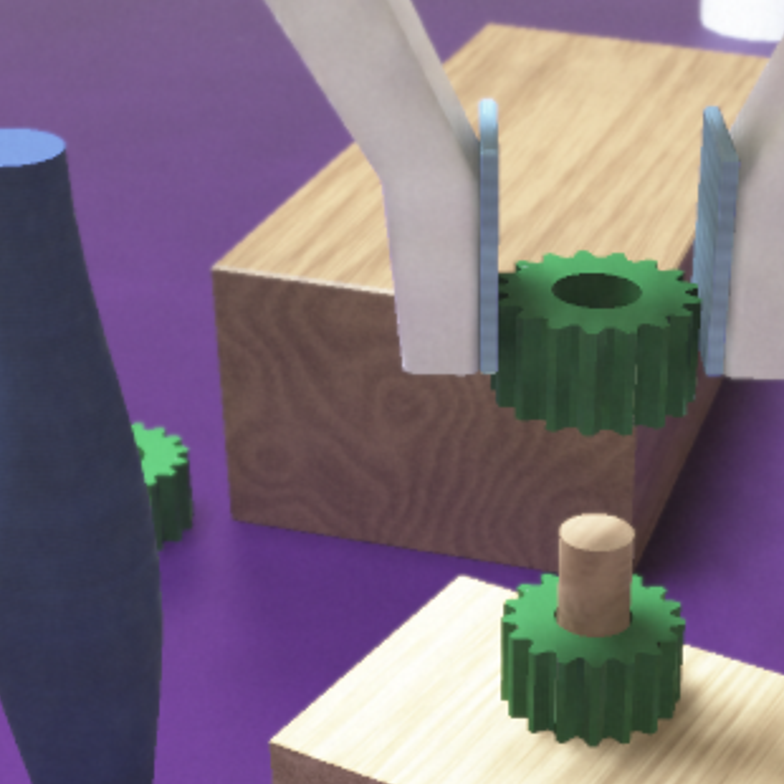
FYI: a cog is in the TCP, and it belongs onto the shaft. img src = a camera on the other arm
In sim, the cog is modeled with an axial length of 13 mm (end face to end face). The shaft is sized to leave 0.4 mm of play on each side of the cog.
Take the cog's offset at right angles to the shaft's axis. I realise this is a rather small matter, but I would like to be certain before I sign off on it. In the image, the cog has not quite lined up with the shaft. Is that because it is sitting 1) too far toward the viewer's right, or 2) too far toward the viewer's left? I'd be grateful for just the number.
2
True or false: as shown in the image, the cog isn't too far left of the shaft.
False
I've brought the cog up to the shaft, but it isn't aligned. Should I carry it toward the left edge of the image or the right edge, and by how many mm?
The right edge, 1 mm
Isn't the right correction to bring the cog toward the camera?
No
